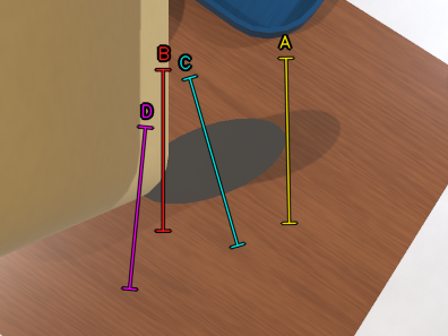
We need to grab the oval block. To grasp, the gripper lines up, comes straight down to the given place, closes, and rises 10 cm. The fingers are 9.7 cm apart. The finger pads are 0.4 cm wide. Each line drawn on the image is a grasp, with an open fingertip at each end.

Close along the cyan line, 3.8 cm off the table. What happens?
It's held firmly, and lifts cleanly.
